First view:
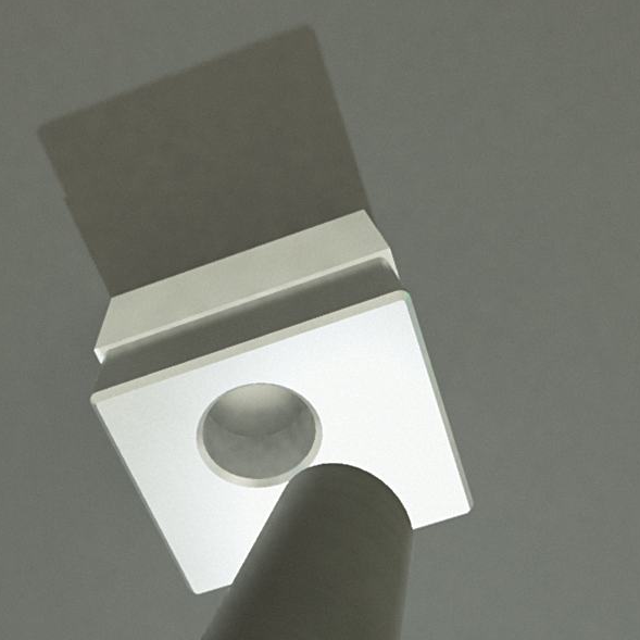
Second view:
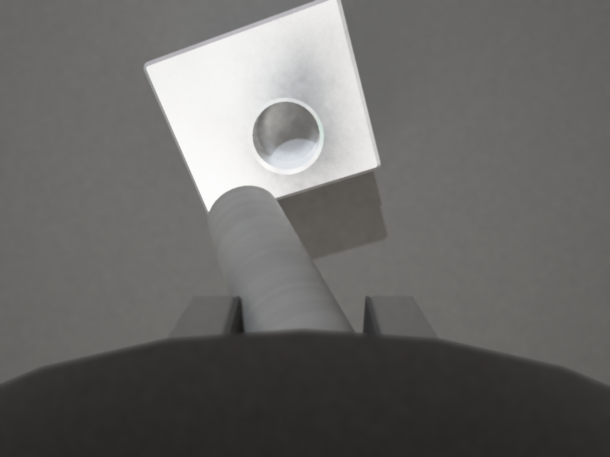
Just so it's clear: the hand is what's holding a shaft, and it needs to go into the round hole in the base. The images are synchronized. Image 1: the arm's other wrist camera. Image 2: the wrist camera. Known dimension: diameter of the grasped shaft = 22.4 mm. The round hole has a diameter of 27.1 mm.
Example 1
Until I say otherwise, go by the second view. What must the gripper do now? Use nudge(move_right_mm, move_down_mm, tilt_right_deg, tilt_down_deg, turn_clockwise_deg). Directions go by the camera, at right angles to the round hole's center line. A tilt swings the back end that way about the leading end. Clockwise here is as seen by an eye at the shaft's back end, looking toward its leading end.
nudge(11.2, -16.8, -21, -14, 0)
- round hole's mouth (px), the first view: (259, 437)
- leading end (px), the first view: (342, 529)
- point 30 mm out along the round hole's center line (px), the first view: (269, 537)
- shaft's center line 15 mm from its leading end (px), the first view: (323, 587)
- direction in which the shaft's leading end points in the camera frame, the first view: [0.34, -0.10, 0.94]
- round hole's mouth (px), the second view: (286, 137)
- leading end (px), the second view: (244, 217)
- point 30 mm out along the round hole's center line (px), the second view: (282, 152)
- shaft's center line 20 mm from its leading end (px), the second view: (262, 257)
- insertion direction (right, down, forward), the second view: [0.00, -0.38, 0.92]
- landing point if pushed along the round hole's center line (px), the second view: (259, 178)
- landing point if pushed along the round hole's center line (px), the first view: (306, 373)

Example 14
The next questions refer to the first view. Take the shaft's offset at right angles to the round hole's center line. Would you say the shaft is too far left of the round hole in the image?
No

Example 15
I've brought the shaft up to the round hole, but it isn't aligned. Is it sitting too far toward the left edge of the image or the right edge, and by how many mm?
The right edge, 13.0 mm

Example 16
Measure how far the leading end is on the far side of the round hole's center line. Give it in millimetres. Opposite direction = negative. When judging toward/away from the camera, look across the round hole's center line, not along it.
-15.4

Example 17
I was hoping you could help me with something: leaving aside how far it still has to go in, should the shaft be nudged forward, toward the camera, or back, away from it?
back
